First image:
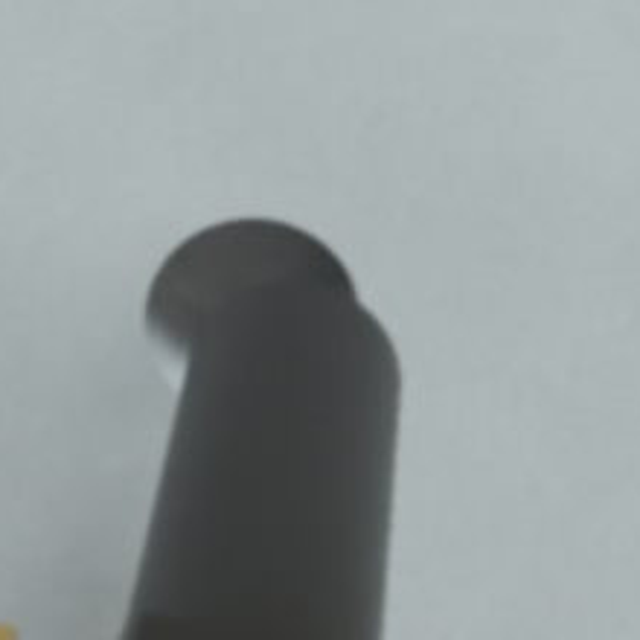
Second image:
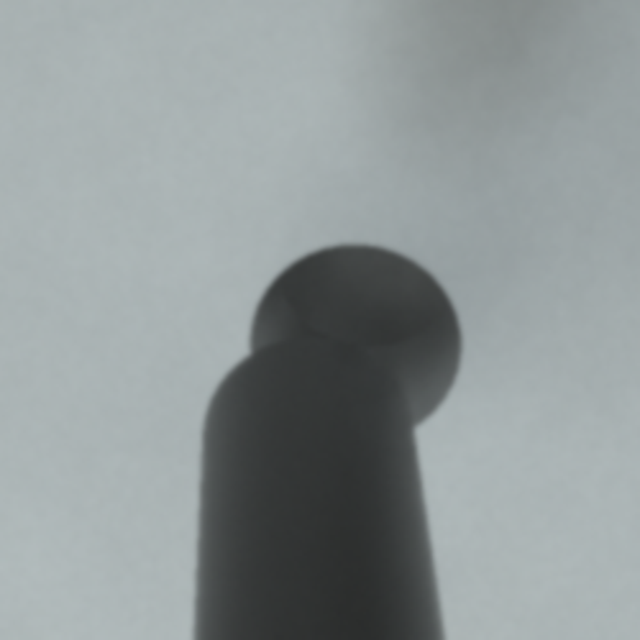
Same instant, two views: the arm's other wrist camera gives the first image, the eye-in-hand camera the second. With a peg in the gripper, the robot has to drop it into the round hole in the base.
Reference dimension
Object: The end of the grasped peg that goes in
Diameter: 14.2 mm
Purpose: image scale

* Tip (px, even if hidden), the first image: (295, 367)
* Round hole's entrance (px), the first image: (252, 320)
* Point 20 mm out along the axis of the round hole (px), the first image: (257, 440)
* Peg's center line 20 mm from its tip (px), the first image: (275, 500)
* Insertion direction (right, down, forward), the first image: [0.02, -0.22, 0.98]
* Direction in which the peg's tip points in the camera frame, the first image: [0.11, -0.23, 0.97]
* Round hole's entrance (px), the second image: (355, 344)
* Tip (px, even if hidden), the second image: (307, 424)
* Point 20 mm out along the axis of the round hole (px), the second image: (338, 460)
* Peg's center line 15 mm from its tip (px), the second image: (312, 518)
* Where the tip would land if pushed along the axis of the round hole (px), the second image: (319, 362)
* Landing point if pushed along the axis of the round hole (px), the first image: (290, 304)
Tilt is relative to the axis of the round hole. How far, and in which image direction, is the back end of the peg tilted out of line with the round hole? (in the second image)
5° to the right
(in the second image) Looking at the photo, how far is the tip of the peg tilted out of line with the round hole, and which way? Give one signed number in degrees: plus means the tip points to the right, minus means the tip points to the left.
-5°
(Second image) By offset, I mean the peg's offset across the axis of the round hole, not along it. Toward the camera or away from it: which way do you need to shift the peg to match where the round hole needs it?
Toward
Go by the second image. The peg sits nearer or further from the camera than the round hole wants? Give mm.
Further, 2 mm.
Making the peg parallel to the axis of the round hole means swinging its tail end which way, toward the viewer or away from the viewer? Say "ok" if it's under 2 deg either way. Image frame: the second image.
ok
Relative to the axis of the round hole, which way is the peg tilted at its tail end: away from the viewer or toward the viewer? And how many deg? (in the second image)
1 deg toward
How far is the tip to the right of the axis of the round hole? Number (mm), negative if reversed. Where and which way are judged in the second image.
-2
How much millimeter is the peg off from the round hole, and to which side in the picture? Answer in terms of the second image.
2 mm to the left
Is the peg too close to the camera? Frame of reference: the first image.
Yes.
